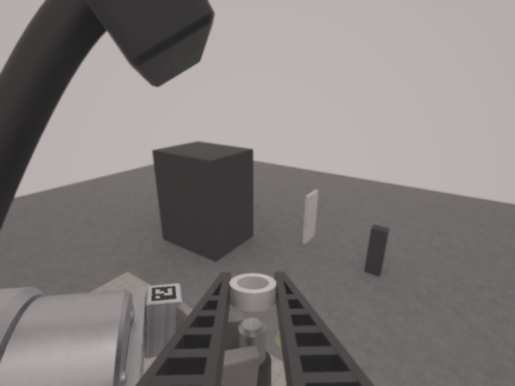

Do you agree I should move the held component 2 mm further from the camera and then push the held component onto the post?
No. Tilt the held component's rear end 7° nearer to the camera, pivoting on its leading end. Then make that move, and guide it straight on.
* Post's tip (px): x=252, y=323
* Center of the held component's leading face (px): x=252, y=300
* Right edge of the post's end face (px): x=261, y=323
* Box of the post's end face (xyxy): [242, 317, 261, 330]
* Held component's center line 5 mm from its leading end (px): x=252, y=289
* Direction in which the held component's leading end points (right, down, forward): [-0.02, 0.99, 0.10]
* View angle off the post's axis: 52°
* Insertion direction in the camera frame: [0.00, 0.97, 0.23]
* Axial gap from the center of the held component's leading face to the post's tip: 13 mm
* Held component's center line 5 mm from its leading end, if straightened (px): x=252, y=290
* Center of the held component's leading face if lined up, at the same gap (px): x=251, y=298
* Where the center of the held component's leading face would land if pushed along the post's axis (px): x=252, y=326
